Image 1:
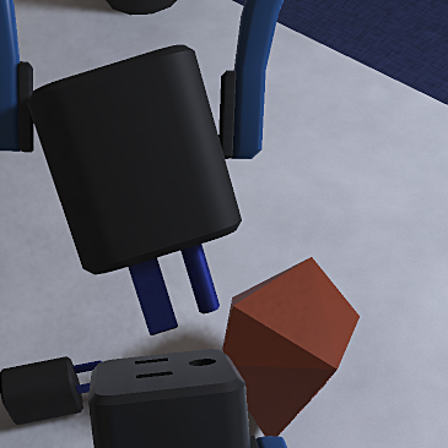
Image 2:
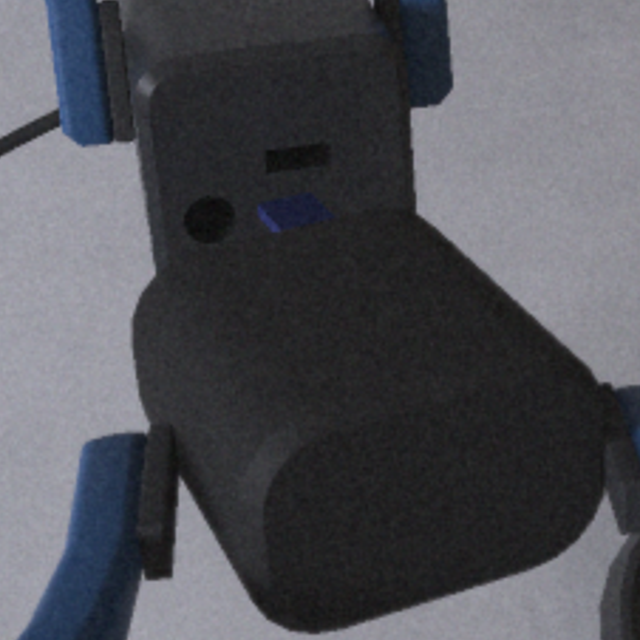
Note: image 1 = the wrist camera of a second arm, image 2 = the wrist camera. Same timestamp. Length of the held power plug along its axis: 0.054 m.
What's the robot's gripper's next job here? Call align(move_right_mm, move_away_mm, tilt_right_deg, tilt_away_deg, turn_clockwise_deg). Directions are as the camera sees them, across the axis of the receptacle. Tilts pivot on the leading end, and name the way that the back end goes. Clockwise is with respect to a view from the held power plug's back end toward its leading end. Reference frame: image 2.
align(3.2, -0.9, -11, -1, 0)
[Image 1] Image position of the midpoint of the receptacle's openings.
(176, 365)
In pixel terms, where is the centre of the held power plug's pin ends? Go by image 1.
(184, 318)
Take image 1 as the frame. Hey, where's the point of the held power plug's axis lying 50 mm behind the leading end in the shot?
(114, 90)
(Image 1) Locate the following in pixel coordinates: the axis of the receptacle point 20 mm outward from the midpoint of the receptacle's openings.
(167, 275)
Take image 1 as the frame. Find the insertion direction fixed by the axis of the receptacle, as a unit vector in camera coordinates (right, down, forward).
[0.09, 0.97, 0.22]
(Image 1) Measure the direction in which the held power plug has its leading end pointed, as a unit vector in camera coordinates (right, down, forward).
[0.29, 0.93, 0.23]
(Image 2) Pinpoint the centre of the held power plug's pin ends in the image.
(245, 263)
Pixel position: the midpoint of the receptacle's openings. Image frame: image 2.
(259, 213)
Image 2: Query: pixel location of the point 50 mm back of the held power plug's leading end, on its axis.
(420, 479)
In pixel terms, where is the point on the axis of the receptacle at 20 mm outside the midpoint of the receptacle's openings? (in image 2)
(282, 287)
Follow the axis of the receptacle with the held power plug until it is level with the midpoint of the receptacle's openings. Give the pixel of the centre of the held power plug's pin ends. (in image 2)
(236, 227)
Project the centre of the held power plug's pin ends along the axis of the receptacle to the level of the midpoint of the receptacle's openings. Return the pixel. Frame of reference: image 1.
(188, 362)
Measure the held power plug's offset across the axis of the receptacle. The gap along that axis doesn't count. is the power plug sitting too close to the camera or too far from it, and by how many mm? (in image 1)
too far from the camera, 1.6 mm
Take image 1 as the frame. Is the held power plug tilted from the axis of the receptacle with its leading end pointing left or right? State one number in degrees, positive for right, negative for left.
11
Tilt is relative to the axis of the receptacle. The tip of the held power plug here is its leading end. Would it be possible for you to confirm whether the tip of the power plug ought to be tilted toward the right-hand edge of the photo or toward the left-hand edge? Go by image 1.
It ought to be tilted toward the left-hand edge.
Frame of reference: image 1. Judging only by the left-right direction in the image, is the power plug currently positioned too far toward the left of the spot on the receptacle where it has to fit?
No
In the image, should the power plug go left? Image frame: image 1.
Yes
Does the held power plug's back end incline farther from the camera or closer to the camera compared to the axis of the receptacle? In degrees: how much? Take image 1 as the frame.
Closer, 1°
